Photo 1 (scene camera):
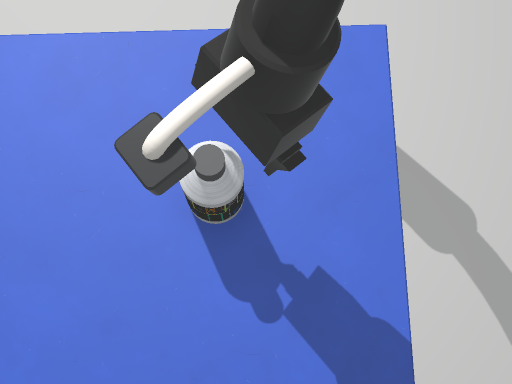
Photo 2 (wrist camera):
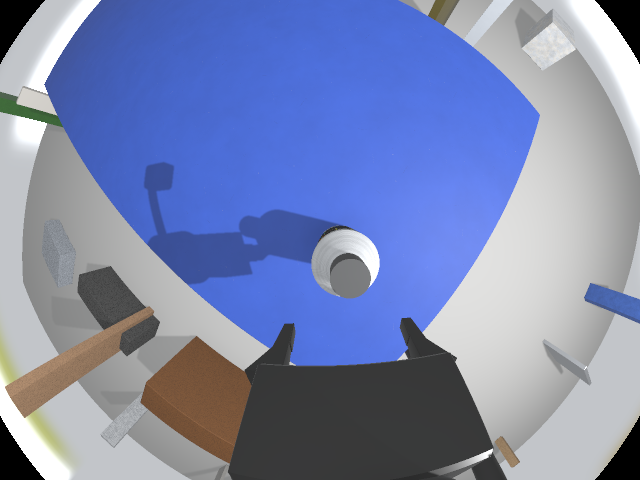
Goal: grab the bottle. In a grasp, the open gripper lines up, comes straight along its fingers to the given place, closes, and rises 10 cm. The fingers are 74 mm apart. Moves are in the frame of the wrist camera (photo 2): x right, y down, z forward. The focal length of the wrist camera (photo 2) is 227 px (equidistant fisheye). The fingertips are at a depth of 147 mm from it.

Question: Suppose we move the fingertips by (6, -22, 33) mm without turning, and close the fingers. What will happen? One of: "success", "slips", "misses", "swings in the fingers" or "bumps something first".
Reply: slips
